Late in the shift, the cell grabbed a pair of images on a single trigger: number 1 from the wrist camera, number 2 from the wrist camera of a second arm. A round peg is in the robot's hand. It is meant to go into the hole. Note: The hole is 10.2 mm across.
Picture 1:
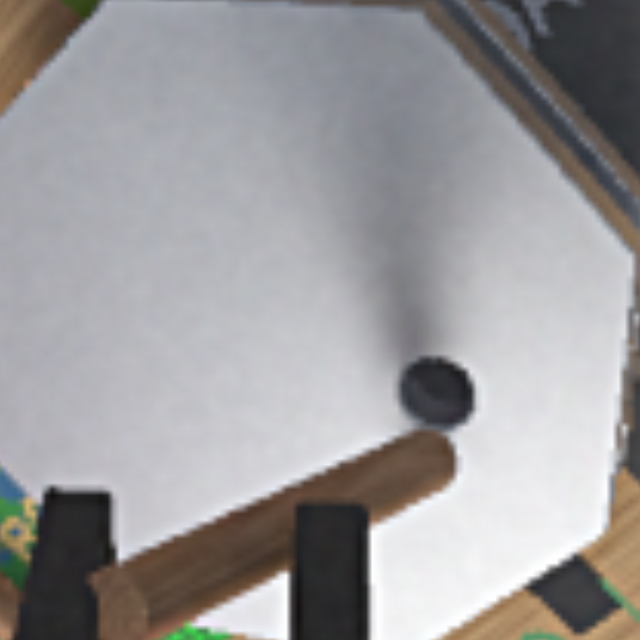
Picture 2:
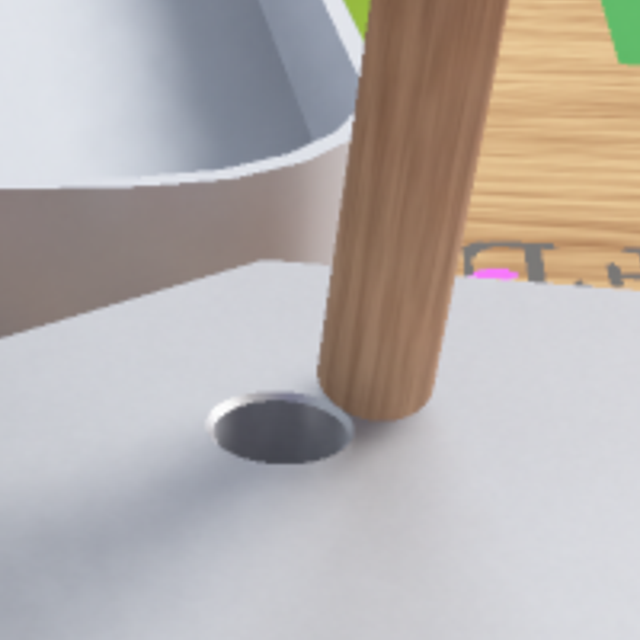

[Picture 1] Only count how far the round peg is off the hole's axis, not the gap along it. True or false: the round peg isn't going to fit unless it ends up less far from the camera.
True
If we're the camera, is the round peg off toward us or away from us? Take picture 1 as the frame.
away from us
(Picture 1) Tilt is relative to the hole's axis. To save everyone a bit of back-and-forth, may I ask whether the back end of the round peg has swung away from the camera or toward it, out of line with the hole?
Toward
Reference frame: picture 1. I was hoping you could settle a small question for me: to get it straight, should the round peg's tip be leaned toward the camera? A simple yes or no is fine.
Yes
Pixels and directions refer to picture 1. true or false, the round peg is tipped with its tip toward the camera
false
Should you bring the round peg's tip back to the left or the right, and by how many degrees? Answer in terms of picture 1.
The left, 21°
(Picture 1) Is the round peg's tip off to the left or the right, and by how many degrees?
The right, 21°
